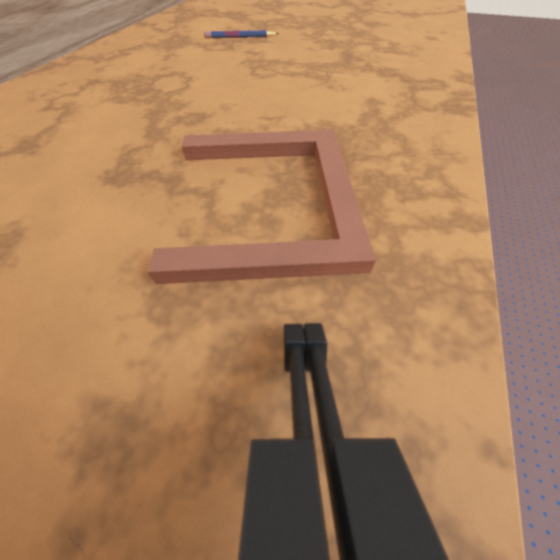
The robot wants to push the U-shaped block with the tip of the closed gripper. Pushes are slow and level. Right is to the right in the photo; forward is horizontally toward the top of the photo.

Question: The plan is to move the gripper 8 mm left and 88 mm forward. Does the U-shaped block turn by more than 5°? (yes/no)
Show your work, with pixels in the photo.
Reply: The push goes from (302, 337) to (284, 210).
In the photo, it goes mostly up.
The center of mass is at (284, 191).
The push's line passes through the center of mass.
Pushing up, through the center of mass, slides it with almost no turn.
Answer: no

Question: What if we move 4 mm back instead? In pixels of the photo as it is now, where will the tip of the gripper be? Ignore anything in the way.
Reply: (303, 345)

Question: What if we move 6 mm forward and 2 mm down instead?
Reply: (301, 326)
